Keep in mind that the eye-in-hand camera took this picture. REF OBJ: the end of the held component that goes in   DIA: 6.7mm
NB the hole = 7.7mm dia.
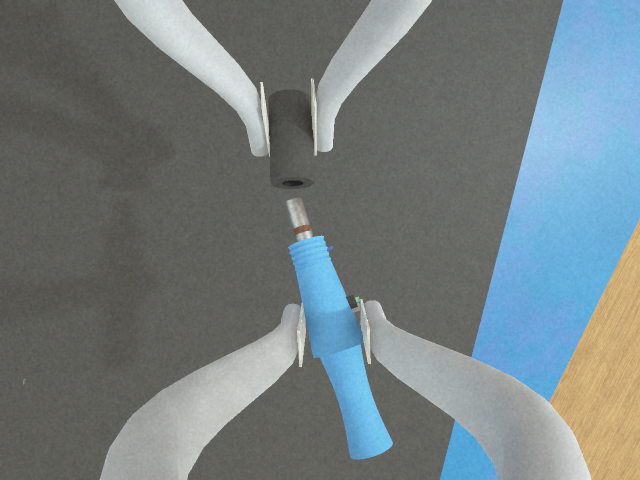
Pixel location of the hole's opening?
(292, 183)

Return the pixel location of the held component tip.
(292, 200)

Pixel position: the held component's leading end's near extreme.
(292, 198)

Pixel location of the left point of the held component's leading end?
(284, 203)

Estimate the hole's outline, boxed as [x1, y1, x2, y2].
[282, 180, 303, 186]

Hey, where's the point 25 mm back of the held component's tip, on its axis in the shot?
(313, 265)

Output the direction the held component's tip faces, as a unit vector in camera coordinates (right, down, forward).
[-0.30, -0.94, 0.15]

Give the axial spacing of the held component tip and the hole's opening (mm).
5.9

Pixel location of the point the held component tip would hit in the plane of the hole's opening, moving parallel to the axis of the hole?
(292, 185)

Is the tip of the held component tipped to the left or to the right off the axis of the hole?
left

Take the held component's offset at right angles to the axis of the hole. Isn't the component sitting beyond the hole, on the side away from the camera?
Yes

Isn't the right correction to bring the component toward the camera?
Yes
